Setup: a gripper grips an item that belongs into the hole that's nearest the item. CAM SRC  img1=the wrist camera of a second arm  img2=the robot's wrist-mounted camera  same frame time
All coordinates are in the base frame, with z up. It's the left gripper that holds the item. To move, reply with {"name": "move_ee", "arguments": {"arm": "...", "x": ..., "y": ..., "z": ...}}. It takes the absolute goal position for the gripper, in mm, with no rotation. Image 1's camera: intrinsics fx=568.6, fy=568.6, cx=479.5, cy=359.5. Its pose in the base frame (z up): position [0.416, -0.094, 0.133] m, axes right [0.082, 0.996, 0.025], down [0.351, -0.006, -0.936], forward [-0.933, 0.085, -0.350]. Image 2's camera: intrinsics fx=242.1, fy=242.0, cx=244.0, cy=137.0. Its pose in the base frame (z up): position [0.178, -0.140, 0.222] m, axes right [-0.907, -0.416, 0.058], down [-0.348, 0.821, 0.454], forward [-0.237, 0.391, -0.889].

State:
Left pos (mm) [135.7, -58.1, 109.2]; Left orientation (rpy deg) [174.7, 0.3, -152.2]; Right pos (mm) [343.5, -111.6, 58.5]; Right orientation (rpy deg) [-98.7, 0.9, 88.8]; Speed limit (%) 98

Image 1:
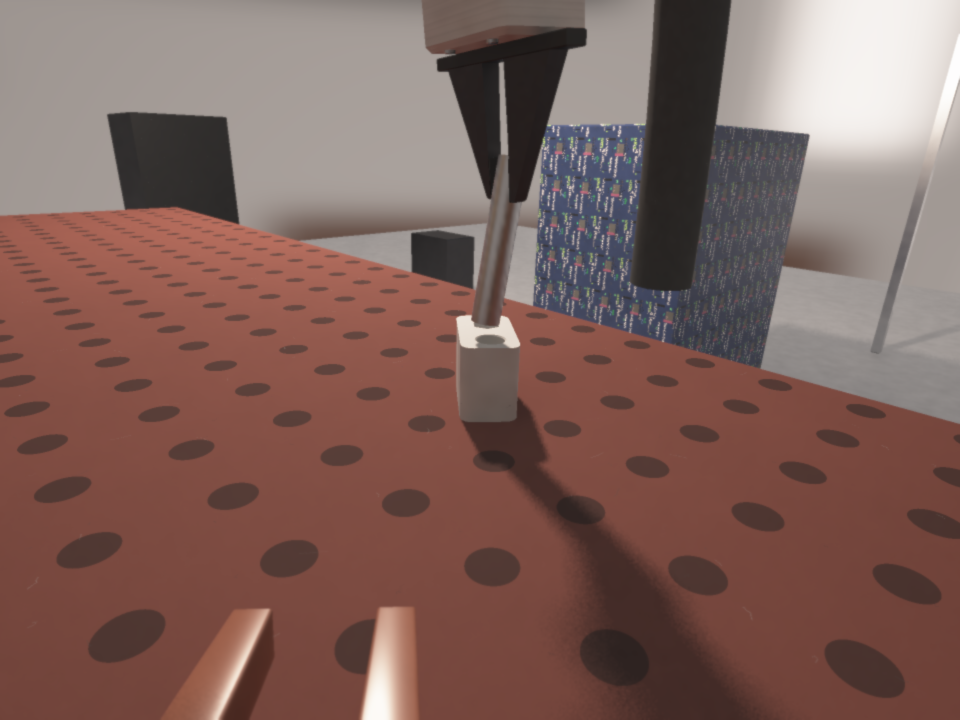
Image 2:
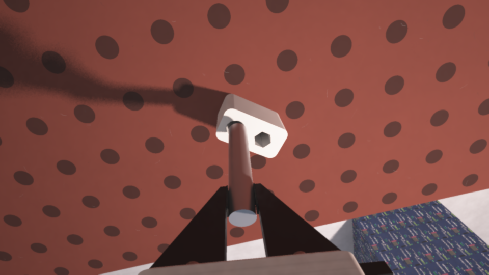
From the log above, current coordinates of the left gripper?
[135.7, -58.1, 109.2]

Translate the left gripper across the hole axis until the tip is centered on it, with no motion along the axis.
{"name": "move_ee", "arguments": {"arm": "left", "x": 136.1, "y": -55.1, "z": 109.2}}
